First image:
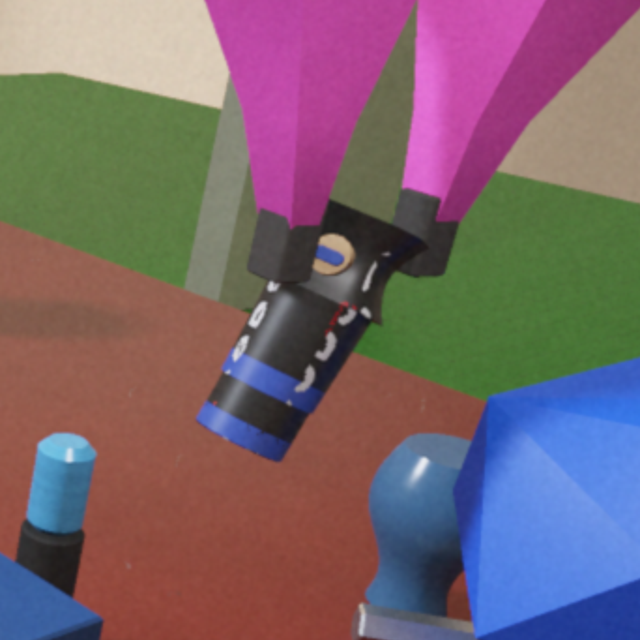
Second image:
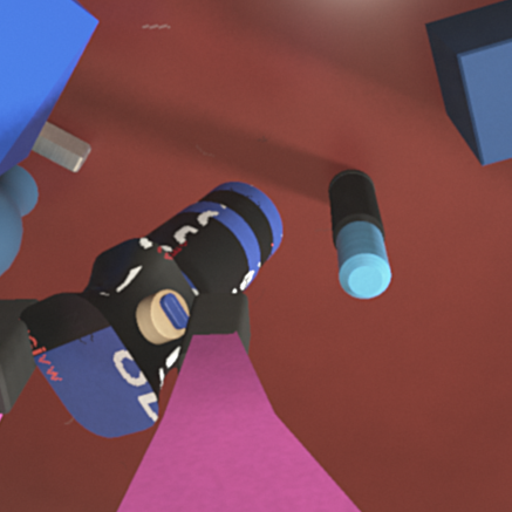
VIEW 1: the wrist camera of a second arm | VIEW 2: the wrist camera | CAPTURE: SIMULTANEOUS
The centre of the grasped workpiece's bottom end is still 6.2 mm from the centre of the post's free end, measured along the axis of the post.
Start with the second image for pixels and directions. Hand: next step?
Swing the grasped workpiece's tail end 22.8° to the right and 2.0° toward the viewer, pivoting on its leading end. Shift the grasped workpiece 26.0 mm to the right and 17.9 mm away from the viewer. Then slide it straight on.
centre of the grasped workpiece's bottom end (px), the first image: (237, 441)
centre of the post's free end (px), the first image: (68, 440)
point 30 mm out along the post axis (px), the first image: (93, 299)
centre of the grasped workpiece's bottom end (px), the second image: (243, 221)
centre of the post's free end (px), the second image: (365, 280)
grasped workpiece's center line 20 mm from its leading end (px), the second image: (189, 271)
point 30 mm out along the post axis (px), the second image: (379, 370)
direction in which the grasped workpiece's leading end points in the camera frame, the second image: [0.37, -0.35, 0.86]
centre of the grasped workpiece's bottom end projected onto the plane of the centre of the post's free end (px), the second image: (246, 208)
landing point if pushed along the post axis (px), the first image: (230, 469)
